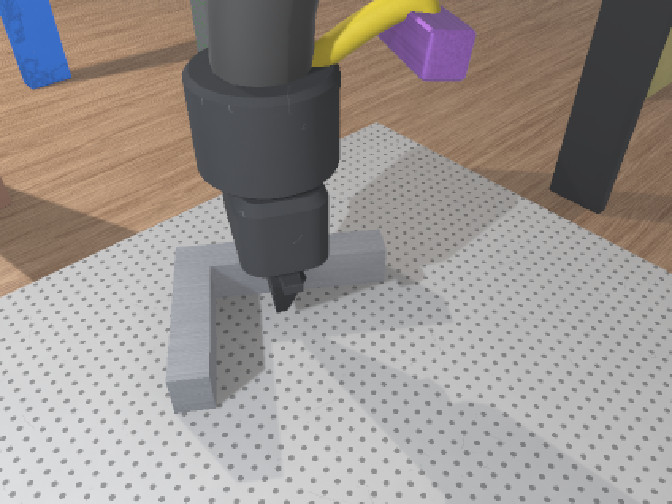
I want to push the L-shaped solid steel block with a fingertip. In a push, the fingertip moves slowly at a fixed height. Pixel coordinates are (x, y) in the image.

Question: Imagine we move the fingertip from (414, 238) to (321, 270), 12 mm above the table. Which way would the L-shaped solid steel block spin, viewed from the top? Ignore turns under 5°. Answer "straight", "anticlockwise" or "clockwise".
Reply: straight
